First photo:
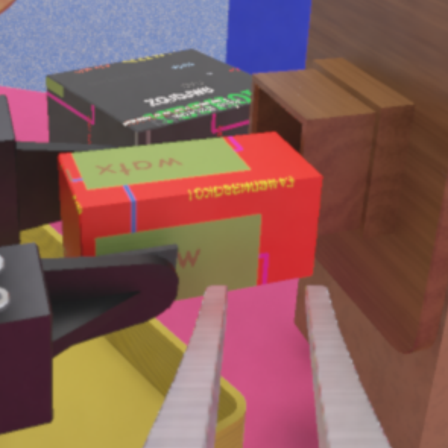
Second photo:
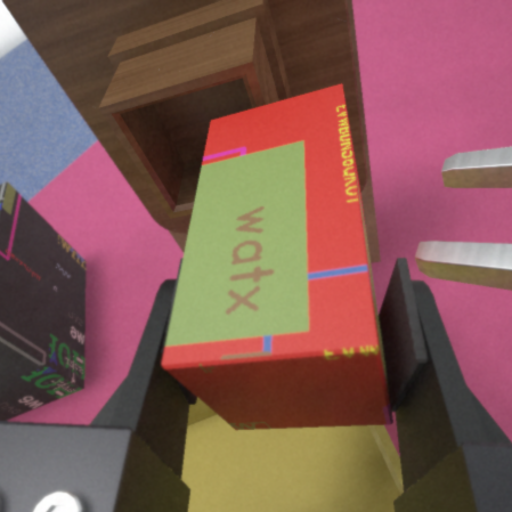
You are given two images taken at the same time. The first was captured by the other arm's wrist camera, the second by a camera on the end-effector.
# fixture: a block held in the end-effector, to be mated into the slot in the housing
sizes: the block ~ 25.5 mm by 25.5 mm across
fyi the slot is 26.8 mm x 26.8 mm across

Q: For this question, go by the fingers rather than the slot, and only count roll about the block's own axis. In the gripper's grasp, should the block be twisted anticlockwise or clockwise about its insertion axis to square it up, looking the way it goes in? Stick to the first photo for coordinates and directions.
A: Clockwise

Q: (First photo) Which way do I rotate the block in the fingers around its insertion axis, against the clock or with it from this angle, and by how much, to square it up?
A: With the clock, 14°

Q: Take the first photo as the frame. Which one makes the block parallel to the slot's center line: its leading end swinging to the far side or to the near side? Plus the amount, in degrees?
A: 1 degree to the far side

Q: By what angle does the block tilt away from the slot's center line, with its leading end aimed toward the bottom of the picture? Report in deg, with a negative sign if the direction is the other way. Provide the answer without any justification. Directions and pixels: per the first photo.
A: 0

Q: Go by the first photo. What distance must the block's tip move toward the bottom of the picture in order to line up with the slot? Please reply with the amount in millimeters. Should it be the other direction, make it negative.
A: -12

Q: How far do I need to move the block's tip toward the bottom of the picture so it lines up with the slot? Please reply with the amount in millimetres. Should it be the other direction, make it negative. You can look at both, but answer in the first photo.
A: -12

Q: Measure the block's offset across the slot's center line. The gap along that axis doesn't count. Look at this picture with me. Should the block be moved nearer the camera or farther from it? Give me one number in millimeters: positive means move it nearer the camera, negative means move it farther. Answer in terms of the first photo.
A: -14 mm
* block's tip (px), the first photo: (294, 201)
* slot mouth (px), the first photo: (272, 153)
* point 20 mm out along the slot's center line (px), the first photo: (199, 163)
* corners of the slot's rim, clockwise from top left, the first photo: (255, 87), (300, 126), (290, 224), (249, 177)
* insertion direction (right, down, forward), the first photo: [0.91, -0.11, 0.40]
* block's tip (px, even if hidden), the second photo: (290, 155)
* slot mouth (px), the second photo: (203, 154)
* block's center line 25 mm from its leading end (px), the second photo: (289, 245)
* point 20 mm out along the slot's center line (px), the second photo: (192, 219)
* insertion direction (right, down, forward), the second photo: [0.05, -0.80, 0.60]
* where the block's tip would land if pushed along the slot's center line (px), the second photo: (290, 148)
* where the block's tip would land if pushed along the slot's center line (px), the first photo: (303, 200)

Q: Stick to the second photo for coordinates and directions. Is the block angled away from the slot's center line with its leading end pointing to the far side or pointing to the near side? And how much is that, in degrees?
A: 0 degrees

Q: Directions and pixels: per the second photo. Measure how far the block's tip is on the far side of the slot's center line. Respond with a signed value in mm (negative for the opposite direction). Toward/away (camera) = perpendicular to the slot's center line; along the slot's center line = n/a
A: -3

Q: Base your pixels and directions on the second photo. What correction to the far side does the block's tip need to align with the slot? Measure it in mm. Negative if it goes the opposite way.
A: 3
